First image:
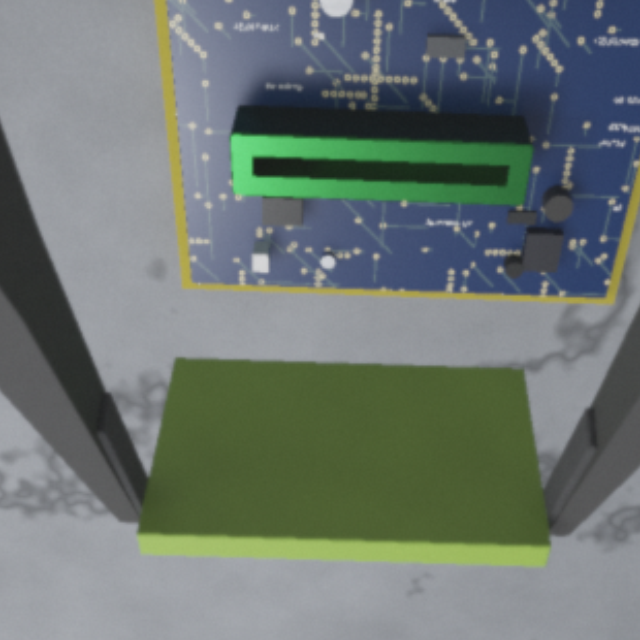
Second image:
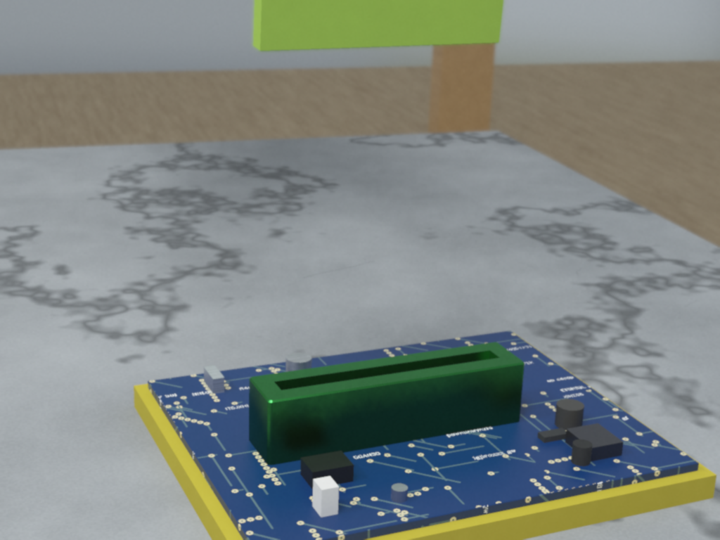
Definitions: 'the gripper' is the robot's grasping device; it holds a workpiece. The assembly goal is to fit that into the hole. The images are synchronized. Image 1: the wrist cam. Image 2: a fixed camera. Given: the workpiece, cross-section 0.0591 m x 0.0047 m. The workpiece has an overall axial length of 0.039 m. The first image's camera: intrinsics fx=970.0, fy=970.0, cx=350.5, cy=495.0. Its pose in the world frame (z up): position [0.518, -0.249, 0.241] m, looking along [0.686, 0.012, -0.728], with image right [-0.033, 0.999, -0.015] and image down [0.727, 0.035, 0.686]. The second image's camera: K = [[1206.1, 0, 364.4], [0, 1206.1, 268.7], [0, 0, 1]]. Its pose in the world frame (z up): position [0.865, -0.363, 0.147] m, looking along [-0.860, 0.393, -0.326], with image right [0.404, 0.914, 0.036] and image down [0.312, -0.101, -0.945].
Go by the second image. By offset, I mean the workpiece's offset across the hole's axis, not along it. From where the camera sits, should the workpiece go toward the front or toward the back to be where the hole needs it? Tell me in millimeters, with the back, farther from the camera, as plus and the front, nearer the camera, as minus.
+2 mm
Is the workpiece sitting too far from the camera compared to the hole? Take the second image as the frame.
No
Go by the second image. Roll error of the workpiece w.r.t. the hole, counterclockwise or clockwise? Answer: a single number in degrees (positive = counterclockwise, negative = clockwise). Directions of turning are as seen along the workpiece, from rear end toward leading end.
0
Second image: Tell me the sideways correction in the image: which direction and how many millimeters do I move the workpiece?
Right, 6 mm
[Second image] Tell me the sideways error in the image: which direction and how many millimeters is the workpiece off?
Left, 6 mm
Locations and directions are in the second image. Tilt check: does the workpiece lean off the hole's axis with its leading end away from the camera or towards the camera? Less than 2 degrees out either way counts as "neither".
away
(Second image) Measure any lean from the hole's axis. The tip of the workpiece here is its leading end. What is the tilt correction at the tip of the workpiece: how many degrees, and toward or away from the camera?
4° toward the camera
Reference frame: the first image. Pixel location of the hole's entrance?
(380, 171)
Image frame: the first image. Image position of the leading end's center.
(349, 372)
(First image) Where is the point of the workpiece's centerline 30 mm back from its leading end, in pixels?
(345, 503)
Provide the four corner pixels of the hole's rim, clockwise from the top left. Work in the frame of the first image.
(251, 155), (509, 165), (506, 186), (252, 176)
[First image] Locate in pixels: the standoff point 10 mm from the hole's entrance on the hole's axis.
(380, 190)
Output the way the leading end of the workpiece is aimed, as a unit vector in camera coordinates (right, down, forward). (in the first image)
[0.02, -0.74, 0.67]
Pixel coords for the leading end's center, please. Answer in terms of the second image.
(380, 44)
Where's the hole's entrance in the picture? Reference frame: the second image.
(390, 369)
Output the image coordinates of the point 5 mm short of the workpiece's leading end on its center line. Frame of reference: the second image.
(382, 22)
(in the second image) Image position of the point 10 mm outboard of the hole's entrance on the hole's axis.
(392, 332)
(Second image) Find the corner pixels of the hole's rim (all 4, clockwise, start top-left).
(273, 381), (489, 350), (499, 357), (281, 390)
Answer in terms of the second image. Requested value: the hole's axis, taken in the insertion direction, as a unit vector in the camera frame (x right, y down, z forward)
[-0.04, 0.94, 0.33]
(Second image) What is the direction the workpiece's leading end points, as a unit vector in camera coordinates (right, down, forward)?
[-0.07, 0.92, 0.39]
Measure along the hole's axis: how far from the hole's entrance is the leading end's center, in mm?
80 mm
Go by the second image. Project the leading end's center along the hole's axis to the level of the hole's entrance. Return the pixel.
(367, 371)
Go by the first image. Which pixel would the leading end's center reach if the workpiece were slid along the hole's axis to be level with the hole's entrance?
(354, 166)
